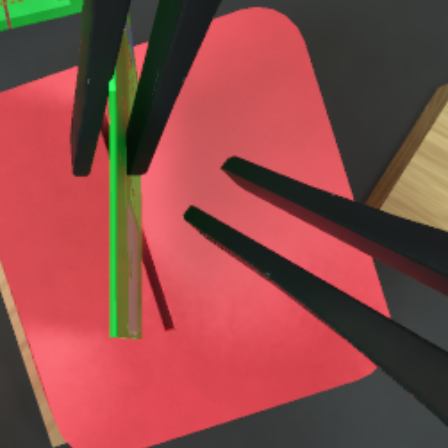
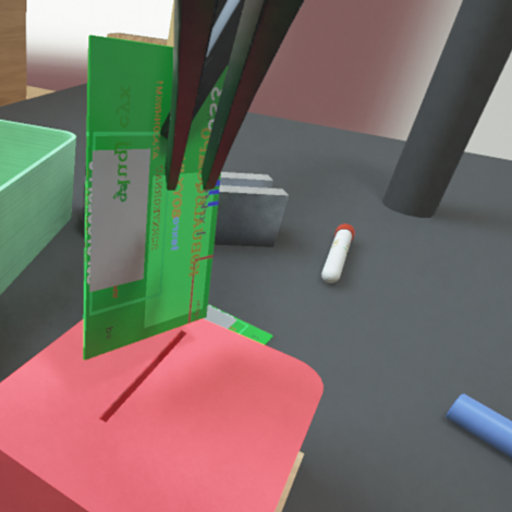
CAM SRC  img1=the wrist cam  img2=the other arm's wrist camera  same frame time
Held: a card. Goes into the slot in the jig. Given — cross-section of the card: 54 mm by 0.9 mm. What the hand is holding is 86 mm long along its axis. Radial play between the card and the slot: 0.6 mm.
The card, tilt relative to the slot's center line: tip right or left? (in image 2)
Right

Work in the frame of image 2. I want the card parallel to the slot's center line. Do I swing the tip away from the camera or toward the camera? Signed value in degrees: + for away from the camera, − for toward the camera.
+12

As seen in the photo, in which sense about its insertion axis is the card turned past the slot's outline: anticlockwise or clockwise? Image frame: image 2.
clockwise

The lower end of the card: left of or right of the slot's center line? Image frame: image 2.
Left
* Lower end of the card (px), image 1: (139, 219)
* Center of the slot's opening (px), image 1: (135, 220)
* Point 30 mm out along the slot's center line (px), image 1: (160, 213)
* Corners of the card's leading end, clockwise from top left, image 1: (136, 107), (141, 107), (142, 332), (138, 332)
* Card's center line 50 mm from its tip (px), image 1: (127, 177)
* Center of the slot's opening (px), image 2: (149, 369)
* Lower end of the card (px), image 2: (150, 336)
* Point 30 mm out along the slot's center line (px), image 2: (162, 295)
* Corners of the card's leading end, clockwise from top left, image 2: (86, 358), (202, 317), (204, 318), (88, 359)
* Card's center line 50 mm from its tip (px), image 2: (160, 180)
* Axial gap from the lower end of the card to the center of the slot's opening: 13.4 mm
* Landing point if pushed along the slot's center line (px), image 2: (145, 368)
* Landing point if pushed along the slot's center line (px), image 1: (129, 222)

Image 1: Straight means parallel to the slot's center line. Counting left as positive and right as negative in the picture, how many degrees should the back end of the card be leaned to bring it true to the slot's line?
-12°
